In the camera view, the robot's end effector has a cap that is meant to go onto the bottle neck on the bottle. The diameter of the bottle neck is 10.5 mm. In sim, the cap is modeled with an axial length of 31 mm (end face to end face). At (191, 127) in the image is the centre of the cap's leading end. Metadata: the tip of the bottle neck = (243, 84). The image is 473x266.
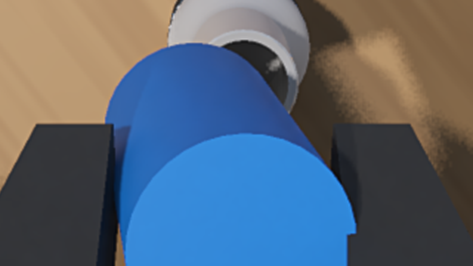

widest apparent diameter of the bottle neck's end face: 109 px
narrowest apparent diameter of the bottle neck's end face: 107 px
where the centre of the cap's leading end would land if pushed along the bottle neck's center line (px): (192, 109)
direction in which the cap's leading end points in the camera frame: [-0.14, -0.10, 0.99]
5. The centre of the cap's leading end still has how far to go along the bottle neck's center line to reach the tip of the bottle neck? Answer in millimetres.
Hard to tell when looking along the axis: about 0 to 12 mm. A look from the side would help.
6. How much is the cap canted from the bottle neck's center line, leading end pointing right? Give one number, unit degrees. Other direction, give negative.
-7
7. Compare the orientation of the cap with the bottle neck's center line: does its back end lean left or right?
right
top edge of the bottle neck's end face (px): (243, 30)
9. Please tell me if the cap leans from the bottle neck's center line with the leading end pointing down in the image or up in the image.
up
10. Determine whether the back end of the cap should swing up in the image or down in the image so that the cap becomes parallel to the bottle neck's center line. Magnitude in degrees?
up, 2°
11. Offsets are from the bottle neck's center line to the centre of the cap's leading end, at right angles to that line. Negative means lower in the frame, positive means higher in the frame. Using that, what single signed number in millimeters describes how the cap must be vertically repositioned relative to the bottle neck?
+2.4 mm
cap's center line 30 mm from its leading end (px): (240, 243)
